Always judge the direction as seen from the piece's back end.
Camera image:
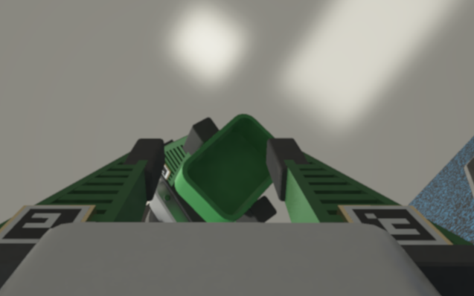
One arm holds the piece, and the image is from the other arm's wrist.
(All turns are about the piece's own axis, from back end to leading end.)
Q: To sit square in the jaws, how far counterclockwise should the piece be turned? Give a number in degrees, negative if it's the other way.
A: 11
